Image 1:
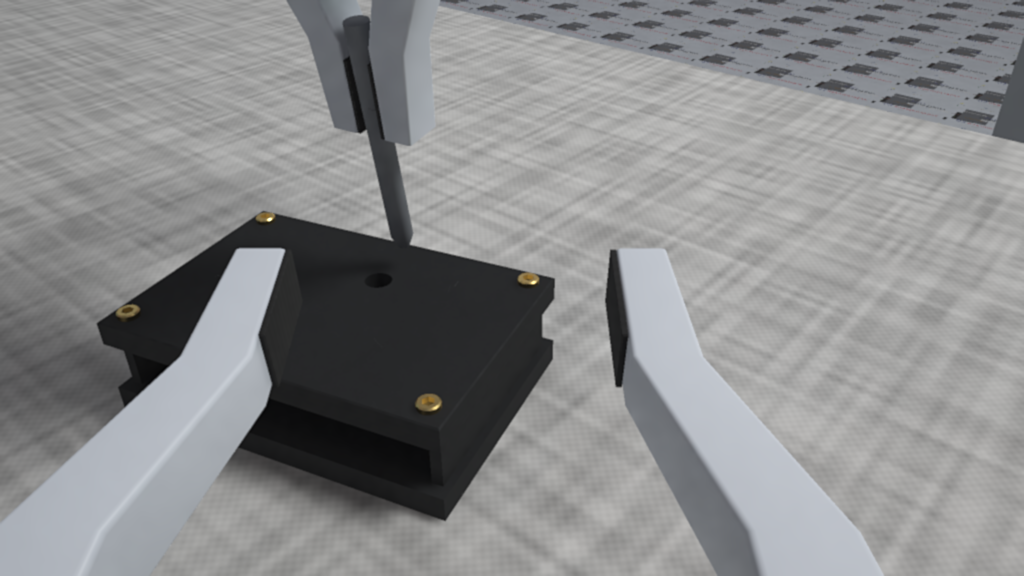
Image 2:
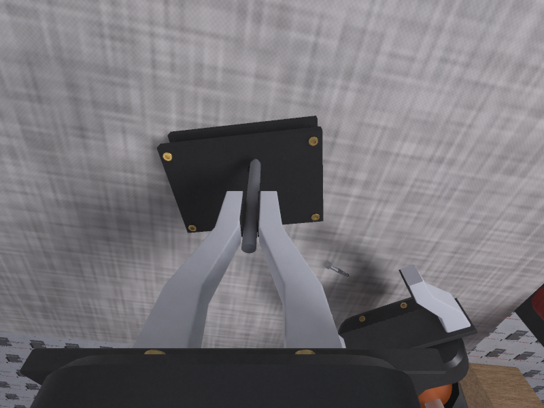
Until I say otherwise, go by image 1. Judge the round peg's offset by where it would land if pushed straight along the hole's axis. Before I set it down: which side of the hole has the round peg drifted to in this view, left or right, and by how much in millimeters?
Right, 7.8 millimeters

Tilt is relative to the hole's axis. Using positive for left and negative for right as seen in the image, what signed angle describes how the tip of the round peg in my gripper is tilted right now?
-6°

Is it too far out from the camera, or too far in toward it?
Too far out from the camera, 5.7 mm.

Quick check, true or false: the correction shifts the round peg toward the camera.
True

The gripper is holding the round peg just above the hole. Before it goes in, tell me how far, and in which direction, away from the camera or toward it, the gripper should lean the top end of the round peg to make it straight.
7 degrees, away from the camera

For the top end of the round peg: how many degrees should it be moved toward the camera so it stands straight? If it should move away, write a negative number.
-7°
